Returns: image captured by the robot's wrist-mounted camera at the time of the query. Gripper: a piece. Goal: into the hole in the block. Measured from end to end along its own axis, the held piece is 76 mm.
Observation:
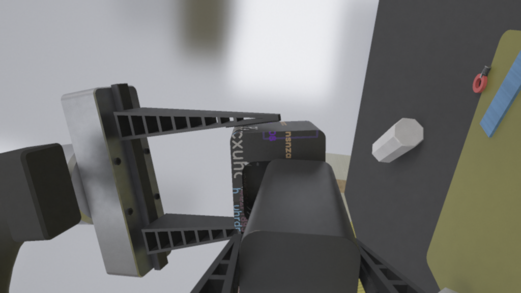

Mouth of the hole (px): (275, 192)
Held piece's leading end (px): (298, 191)
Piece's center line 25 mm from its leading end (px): (298, 211)
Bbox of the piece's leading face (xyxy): [264, 157, 334, 224]
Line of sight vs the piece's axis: 20.7°
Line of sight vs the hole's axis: 21.2°
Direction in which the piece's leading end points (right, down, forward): [0.12, -0.23, 0.97]
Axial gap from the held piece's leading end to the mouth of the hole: 0.0054 m
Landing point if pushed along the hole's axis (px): (297, 187)
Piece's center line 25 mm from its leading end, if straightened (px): (306, 211)
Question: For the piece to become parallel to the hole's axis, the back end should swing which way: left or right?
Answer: Right
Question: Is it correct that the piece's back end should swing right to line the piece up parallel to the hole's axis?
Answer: Yes
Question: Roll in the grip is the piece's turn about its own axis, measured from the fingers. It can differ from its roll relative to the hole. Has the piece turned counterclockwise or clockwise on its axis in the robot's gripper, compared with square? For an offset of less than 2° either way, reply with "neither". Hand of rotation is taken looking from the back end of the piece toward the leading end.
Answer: neither
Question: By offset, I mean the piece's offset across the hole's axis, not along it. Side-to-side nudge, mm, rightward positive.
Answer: -11.5 mm
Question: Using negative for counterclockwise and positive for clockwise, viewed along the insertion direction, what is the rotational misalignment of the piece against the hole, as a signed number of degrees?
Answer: +3.3°
